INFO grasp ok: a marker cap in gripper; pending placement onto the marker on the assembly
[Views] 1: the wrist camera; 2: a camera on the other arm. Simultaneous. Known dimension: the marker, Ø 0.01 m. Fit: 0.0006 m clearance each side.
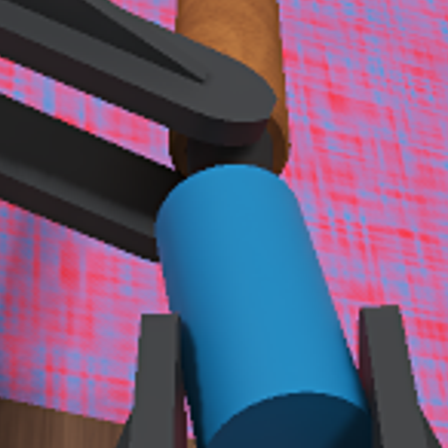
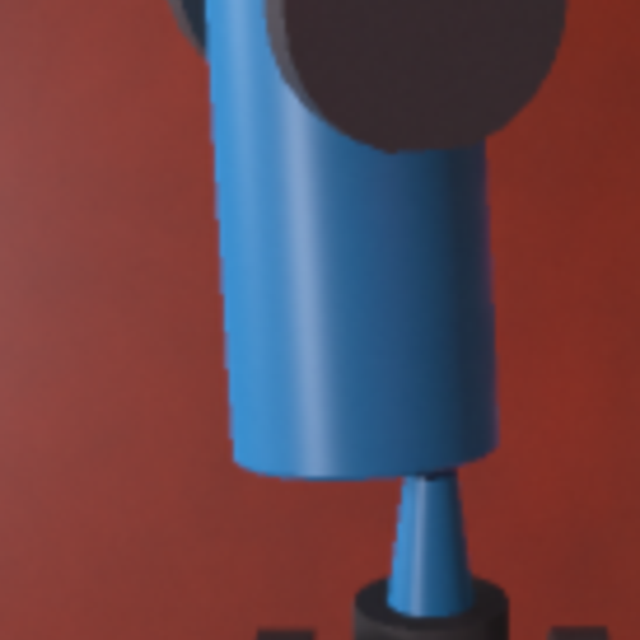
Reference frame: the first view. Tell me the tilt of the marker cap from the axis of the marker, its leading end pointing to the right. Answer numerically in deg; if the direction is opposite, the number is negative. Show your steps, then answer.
Leading end at (228, 225)
30 mm back along its center line: (280, 418)
If it were straight, that would be at (231, 421)
The difference has a component of 49.3 px to the right
At about 11.78 px/mm, that's 49.3 / 11.78 = 4.2 mm
Its back end leans asin(4.2 / 30) = 8° that way, so its leading end points to the left
Answer: -8
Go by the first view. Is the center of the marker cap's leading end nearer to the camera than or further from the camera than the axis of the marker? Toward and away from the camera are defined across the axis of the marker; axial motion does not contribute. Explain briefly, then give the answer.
The first view: leading end at (228, 225), marker at (231, 247)
The second view: leading end at (366, 452), marker at (431, 471)
Let g be the gap along the axis, d the offset away from the first view's camera, and s the offset to the right in the first view
s ≈ -0.3 mm
In the first view it looks -2.3 mm out along the axis: 0.57 g + 0.82 d = -2.3
In the second view it looks 1.0 mm out along the axis: 0.94 g + 0.12 d + 0.31 s = 1.0
Solving: g = 1.7 mm, d = -4.0 mm
Answer: Nearer
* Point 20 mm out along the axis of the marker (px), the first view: (233, 370)
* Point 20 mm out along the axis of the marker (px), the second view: (430, 126)
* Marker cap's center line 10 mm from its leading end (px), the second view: (357, 276)
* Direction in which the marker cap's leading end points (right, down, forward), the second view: [0.05, 0.99, 0.12]
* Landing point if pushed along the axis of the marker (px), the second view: (367, 481)
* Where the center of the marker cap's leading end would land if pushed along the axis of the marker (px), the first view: (228, 216)
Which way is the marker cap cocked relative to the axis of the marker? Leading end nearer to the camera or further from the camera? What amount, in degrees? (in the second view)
Nearer, 8°
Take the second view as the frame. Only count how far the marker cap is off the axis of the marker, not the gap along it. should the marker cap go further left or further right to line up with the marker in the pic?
further right
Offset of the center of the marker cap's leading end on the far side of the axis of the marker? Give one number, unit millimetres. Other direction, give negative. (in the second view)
-1.6
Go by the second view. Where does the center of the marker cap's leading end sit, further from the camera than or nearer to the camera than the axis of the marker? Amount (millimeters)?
Nearer, 1.6 mm
